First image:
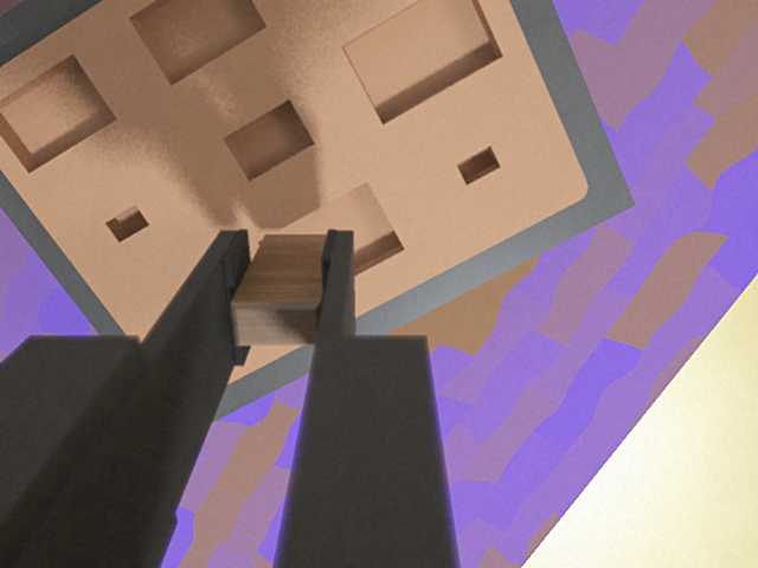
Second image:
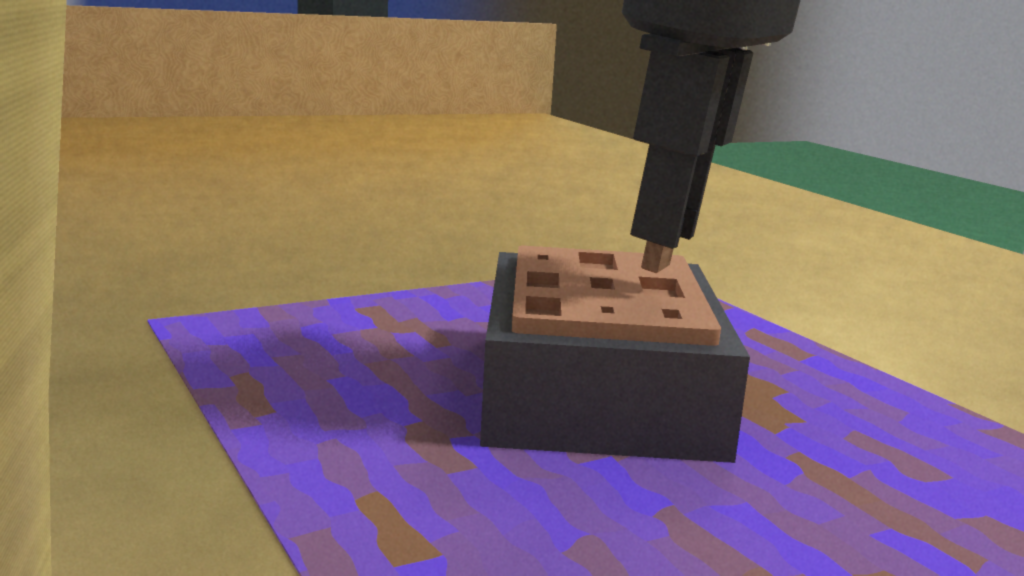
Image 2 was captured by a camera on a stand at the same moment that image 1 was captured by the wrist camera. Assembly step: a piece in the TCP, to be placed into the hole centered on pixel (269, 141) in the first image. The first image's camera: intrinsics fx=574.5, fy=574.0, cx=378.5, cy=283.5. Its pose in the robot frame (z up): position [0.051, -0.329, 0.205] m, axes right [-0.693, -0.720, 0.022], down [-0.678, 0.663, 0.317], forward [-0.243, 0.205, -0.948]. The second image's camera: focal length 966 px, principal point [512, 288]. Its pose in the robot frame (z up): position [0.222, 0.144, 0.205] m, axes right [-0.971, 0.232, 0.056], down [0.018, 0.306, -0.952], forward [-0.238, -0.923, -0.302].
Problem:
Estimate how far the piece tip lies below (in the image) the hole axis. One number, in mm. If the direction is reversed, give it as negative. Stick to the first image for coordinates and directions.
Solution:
+24.7
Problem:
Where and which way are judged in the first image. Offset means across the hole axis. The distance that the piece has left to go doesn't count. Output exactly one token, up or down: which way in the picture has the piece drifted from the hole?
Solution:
down
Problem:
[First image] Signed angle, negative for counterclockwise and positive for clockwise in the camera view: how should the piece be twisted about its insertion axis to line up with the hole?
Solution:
-29°
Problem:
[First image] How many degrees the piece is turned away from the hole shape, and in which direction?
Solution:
29° clockwise
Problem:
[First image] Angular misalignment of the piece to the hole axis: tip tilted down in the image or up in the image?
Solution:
Up
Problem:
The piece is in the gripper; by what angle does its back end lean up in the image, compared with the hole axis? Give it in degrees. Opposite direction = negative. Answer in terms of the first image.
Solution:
-7
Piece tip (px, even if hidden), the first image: [301, 250]
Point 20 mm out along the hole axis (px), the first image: [253, 149]
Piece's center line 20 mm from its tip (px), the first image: [289, 287]
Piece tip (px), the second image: [655, 267]
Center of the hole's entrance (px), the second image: [602, 283]
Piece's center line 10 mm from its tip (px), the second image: [659, 249]
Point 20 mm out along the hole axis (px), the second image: [605, 245]
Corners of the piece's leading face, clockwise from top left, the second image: [642, 268], [654, 262], [667, 266], [656, 273]
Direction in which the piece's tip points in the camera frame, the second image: [-0.15, 0.91, 0.38]
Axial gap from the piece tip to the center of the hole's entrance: 11.3 mm
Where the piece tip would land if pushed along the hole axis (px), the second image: [652, 289]
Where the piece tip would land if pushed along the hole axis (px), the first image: [305, 239]
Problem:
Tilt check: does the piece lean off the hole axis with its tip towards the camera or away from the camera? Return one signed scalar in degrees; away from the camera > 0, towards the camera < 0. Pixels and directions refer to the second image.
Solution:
+4
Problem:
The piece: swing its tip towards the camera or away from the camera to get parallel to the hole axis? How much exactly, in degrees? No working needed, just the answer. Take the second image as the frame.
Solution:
4° towards
